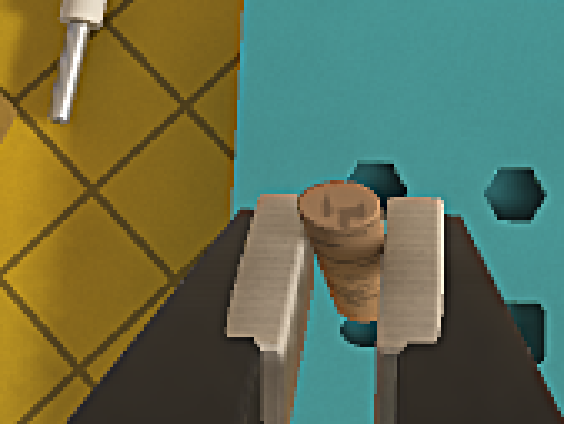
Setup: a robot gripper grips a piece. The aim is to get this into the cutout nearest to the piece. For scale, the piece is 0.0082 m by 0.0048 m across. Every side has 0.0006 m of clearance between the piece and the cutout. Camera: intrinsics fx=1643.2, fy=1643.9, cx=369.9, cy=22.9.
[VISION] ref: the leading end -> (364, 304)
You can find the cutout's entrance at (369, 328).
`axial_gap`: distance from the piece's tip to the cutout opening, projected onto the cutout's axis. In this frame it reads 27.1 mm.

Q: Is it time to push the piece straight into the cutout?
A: Yes. It's lined up and straight, so slide it straight in.
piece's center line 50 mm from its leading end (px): (349, 247)
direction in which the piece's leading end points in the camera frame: [0.03, 0.29, 0.96]
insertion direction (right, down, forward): [0.03, 0.30, 0.95]
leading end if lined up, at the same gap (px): (364, 305)
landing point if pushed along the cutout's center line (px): (369, 328)
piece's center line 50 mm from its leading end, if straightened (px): (350, 244)
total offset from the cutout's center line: 0 mm
